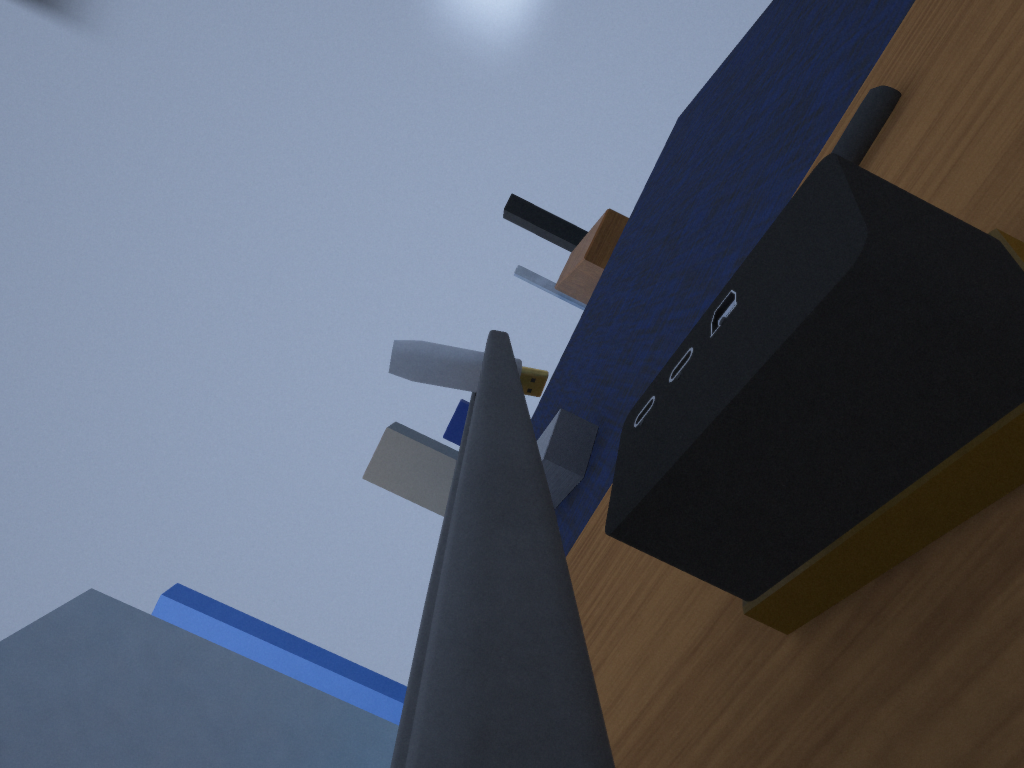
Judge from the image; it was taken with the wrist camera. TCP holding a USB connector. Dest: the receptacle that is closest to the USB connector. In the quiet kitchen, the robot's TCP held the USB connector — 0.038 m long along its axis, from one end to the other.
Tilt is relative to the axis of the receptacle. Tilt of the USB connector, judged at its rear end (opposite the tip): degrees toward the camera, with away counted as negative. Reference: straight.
7°
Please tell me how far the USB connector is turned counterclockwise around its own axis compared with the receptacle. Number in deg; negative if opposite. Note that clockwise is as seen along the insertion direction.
0
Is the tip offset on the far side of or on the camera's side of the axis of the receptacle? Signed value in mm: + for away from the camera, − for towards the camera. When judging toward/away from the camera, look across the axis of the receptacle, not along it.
-3
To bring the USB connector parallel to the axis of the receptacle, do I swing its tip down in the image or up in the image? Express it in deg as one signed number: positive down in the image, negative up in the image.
15
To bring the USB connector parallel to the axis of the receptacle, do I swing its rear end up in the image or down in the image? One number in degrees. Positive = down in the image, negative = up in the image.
-15
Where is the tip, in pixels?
(544, 384)
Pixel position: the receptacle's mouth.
(644, 411)
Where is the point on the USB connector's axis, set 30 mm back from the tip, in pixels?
(423, 362)
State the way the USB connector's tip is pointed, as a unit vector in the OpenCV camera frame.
[0.97, 0.18, 0.17]
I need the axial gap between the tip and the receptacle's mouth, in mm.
26 mm
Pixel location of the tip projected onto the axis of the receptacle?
(551, 366)
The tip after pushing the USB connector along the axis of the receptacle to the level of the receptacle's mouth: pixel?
(638, 430)
